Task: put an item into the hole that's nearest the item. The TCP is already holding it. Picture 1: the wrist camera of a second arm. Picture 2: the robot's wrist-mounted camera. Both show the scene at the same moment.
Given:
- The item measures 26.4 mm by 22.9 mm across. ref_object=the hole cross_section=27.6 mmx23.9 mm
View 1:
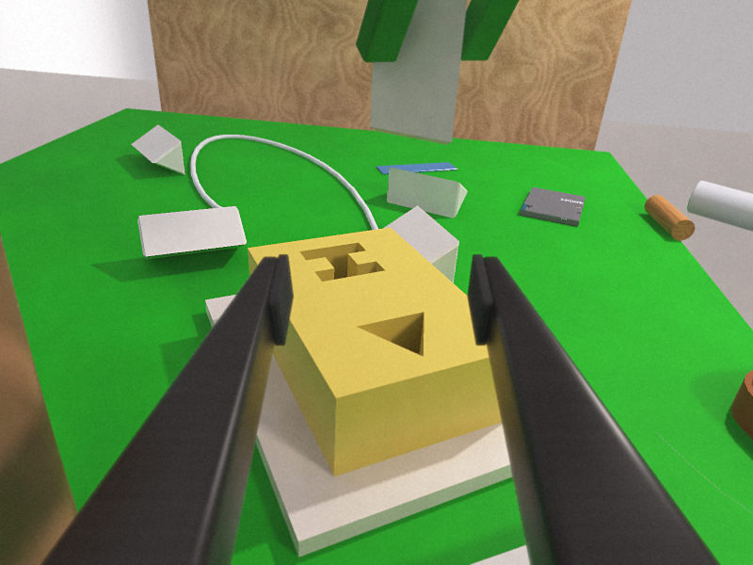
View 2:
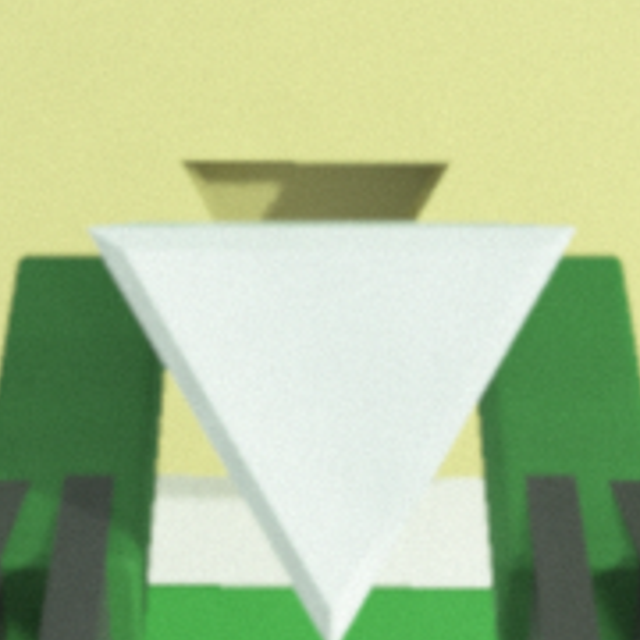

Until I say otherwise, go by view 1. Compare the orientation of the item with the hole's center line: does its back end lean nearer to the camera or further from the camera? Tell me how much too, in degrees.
further, 3°
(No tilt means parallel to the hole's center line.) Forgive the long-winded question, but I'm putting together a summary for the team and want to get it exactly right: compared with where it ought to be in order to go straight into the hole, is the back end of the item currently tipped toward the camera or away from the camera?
Away
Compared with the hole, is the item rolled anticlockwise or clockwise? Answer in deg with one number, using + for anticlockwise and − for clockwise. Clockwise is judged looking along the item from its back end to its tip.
+1
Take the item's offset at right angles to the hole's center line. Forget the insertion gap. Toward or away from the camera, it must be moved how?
Away from the camera
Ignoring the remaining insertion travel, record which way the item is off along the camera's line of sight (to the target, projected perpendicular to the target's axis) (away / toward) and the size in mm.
Toward, 1.4 mm
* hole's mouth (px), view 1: (401, 330)
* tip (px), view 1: (422, 134)
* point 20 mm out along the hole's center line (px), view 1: (405, 281)
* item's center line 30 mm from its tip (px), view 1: (432, 19)
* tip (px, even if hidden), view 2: (313, 324)
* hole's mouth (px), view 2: (314, 239)
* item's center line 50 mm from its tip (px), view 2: (330, 366)
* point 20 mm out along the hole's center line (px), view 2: (314, 254)
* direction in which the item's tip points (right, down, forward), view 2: [-0.02, 0.01, 1.00]
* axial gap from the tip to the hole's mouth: 69.6 mm
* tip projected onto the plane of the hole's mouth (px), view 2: (314, 255)
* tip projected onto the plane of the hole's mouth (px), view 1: (403, 333)
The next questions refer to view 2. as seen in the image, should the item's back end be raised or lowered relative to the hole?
it should be lowered.
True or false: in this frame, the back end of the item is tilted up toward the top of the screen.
True
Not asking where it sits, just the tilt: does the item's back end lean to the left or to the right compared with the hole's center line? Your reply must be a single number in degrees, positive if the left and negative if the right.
-1
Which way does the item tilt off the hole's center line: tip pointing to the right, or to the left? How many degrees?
left, 1°
